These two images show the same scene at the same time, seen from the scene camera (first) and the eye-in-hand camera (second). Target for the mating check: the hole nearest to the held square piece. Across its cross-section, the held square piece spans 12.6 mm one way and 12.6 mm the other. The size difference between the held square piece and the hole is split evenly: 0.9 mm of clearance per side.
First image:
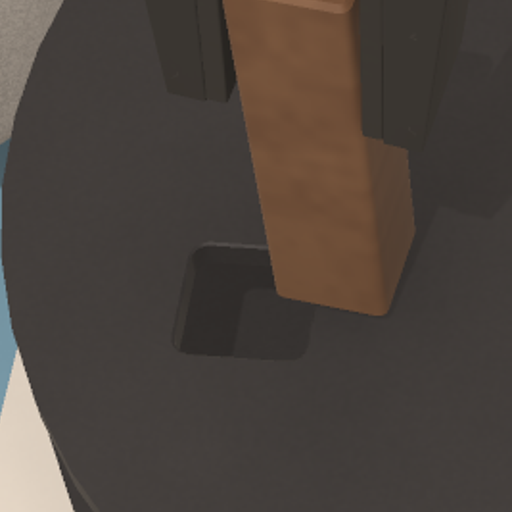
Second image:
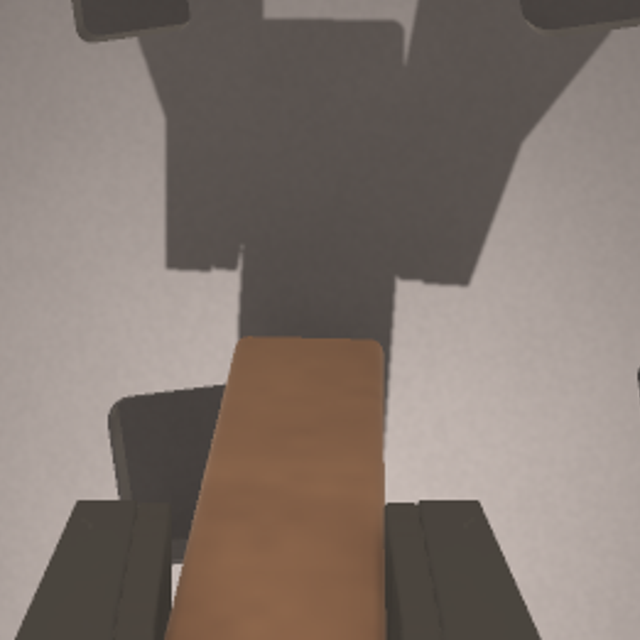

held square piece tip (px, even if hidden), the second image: [309, 409]
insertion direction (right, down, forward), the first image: [-0.02, 0.54, 0.84]
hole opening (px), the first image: [247, 301]
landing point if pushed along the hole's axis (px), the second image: [309, 402]
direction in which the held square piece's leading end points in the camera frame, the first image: [-0.02, 0.54, 0.84]
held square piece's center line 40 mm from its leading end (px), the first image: [312, 21]
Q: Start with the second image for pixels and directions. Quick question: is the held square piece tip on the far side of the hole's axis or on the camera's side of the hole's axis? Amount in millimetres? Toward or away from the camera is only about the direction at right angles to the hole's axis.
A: camera's side, 8 mm
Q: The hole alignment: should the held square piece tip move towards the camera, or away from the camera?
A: away
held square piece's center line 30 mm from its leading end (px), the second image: [288, 605]
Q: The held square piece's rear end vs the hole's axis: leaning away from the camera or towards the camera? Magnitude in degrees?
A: 0°
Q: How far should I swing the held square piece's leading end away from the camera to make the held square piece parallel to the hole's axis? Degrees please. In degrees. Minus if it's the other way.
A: 0
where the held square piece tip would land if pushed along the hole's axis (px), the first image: [347, 270]
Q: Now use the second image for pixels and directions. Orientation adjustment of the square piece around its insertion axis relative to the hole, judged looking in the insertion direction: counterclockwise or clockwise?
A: counterclockwise
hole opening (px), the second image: [201, 474]
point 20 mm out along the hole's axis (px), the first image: [225, 190]
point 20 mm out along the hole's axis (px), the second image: [169, 602]
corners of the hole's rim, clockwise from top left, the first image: [193, 242], [322, 251], [303, 361], [170, 351]
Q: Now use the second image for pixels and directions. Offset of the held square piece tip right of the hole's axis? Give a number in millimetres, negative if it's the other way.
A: 8
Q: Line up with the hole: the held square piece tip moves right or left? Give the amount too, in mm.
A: left, 8 mm
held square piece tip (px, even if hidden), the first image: [346, 263]
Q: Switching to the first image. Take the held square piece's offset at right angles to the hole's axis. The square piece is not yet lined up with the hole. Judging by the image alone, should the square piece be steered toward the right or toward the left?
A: Toward the left
